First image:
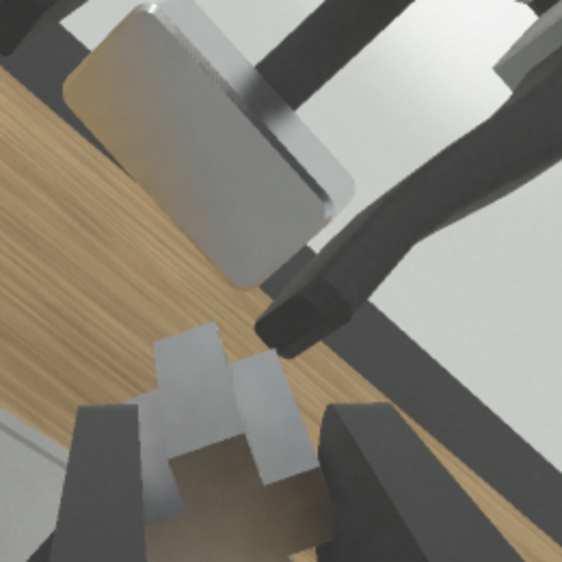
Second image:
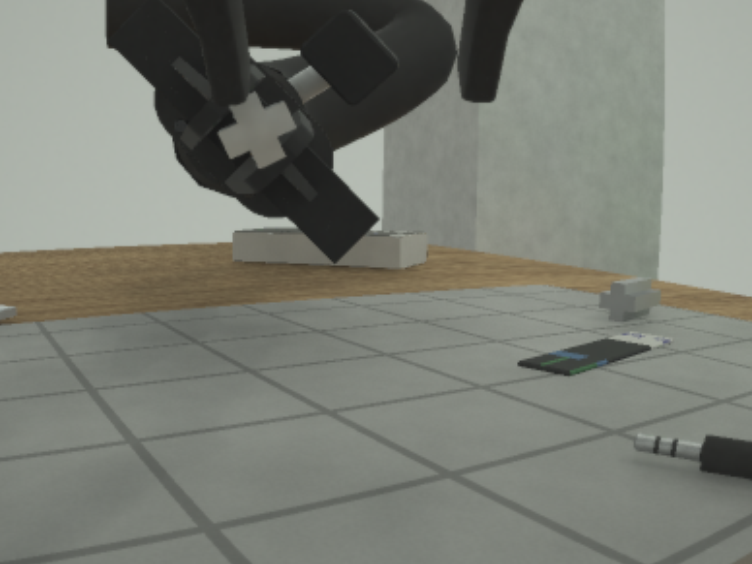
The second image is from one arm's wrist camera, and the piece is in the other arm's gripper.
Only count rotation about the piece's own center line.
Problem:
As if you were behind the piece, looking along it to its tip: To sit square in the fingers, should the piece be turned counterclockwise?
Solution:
no
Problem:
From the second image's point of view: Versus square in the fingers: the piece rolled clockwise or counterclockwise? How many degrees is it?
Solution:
clockwise, 20°
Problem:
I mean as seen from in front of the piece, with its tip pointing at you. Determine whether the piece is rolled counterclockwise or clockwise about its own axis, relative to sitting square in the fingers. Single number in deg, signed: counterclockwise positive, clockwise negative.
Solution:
-20
